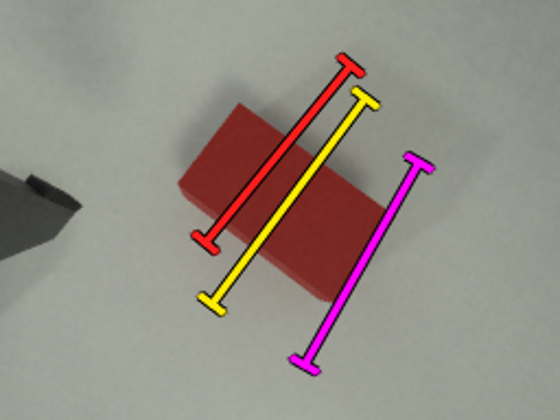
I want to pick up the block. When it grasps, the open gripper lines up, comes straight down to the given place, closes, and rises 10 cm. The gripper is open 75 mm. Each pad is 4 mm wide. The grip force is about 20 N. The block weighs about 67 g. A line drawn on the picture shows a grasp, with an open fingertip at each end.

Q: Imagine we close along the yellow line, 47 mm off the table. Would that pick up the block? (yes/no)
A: no
